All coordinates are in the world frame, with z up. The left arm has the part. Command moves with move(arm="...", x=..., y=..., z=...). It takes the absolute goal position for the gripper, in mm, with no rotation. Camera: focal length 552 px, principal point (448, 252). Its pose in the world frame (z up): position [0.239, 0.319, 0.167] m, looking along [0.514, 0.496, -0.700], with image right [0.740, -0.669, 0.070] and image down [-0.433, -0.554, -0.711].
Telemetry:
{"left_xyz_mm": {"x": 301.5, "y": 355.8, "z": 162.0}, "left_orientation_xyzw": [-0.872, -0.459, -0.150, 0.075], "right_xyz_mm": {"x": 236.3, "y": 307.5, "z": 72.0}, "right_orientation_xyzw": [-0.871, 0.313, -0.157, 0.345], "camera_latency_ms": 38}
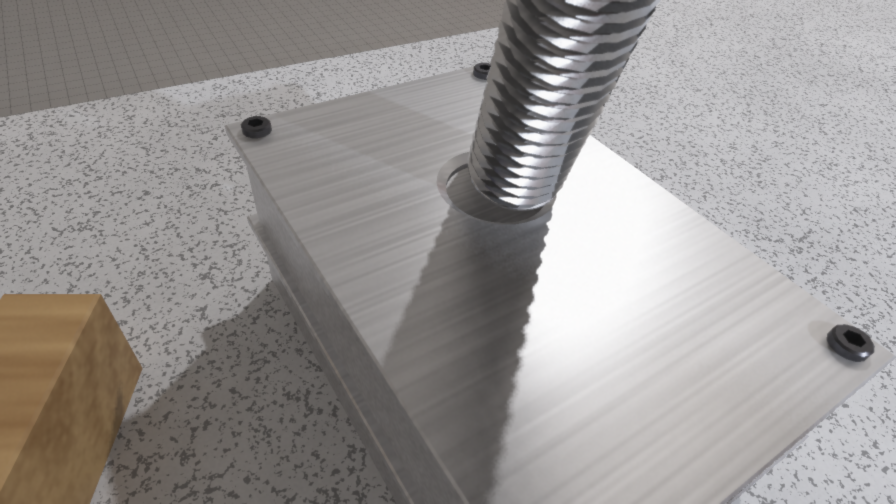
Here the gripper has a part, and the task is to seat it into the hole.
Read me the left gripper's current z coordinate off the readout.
162.0 mm
